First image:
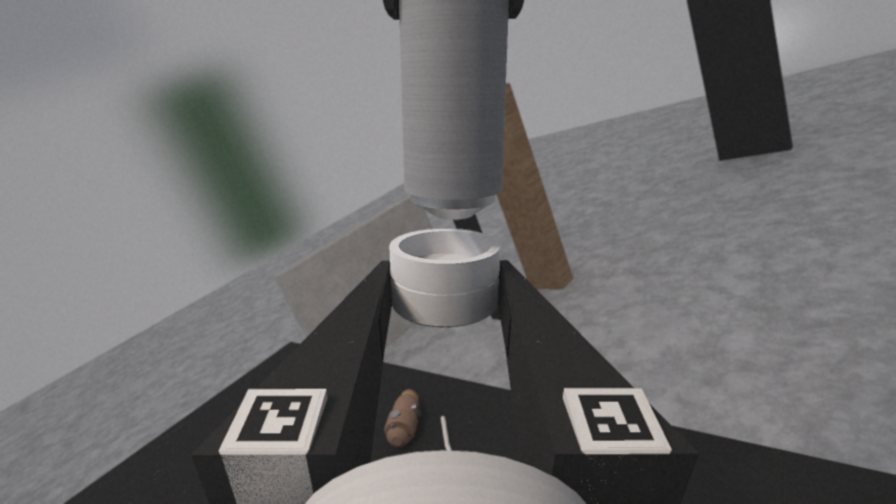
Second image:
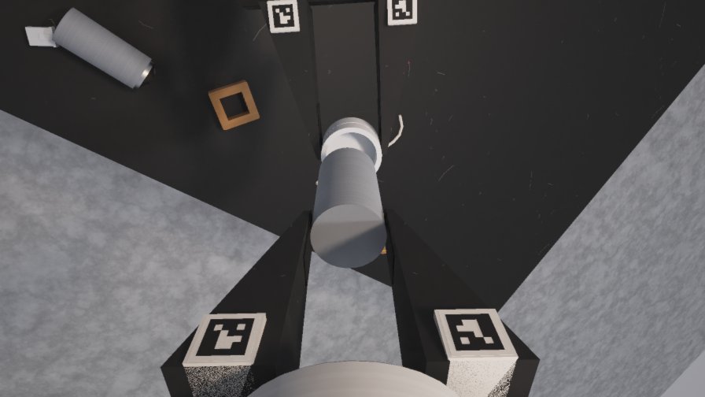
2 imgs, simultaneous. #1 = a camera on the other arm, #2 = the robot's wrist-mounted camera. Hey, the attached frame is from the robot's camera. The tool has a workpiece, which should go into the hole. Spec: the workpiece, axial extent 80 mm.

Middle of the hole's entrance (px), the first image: (444, 244)
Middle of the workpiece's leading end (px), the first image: (453, 214)
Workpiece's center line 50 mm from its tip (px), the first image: (453, 69)
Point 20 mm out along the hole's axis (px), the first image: (444, 190)
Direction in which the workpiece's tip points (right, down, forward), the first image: [0.00, 0.95, 0.32]
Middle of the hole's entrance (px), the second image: (351, 156)
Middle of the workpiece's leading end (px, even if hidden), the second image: (347, 167)
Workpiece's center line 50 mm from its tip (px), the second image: (348, 205)
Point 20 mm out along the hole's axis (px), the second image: (352, 169)
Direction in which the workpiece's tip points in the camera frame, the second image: [-0.01, -0.47, 0.88]
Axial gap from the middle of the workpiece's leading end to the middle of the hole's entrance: 10.5 mm
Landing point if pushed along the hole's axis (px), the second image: (347, 161)
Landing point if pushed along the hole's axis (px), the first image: (453, 241)

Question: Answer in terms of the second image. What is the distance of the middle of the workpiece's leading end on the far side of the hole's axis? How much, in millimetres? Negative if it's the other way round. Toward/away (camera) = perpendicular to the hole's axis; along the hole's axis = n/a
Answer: 3.3

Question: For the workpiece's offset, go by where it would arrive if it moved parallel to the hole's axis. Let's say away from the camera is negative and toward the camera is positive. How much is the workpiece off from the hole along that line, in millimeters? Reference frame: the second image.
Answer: -3.3 mm

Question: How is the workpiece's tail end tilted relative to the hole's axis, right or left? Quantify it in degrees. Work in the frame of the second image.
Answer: 0.0°
